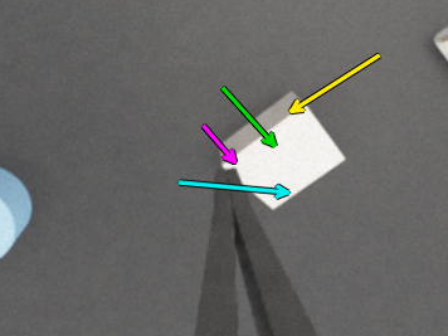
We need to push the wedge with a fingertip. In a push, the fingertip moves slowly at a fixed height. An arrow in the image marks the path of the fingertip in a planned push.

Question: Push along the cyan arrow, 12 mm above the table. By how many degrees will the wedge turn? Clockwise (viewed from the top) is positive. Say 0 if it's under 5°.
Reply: -32
